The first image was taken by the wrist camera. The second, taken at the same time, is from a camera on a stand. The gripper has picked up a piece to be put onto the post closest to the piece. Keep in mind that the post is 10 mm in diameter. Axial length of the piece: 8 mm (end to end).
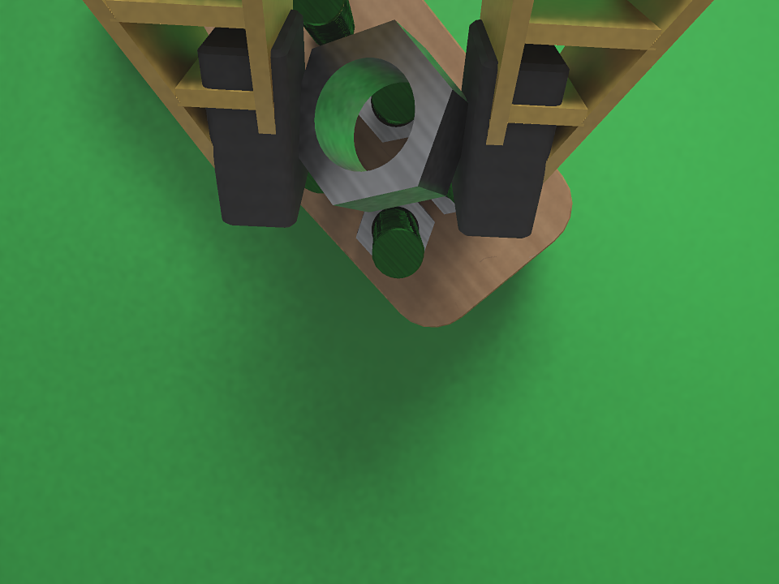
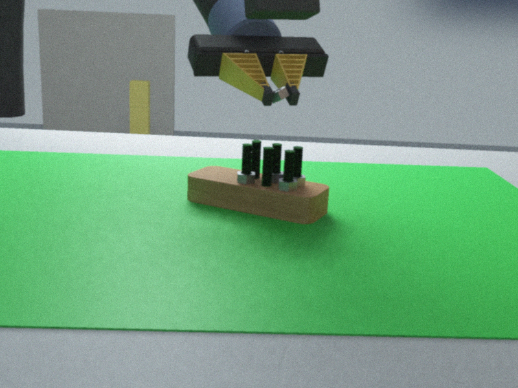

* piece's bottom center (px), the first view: (397, 133)
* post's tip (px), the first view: (399, 94)
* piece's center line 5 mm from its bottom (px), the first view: (378, 122)
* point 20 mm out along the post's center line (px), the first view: (403, 87)
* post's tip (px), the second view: (277, 143)
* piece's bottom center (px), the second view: (280, 99)
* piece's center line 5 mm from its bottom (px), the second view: (278, 94)
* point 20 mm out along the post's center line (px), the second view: (278, 122)
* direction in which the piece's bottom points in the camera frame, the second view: [0.43, 0.87, 0.22]
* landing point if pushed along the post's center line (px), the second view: (278, 145)
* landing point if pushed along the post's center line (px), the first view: (391, 130)

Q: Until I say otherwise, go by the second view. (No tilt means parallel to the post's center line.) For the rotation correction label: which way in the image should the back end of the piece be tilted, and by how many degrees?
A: Right, 28.1°

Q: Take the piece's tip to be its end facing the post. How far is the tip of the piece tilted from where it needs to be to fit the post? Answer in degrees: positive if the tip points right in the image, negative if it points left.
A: +28.1°

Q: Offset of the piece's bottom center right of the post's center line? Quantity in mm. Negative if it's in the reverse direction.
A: 1.3

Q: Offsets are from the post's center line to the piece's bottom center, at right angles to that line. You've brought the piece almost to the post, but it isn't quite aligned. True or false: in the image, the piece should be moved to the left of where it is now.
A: True

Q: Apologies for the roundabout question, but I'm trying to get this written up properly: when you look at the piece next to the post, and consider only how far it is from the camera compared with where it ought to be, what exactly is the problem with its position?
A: It's too close to the camera

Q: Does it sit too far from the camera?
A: No.

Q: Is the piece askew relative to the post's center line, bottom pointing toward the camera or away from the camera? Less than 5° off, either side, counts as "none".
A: none
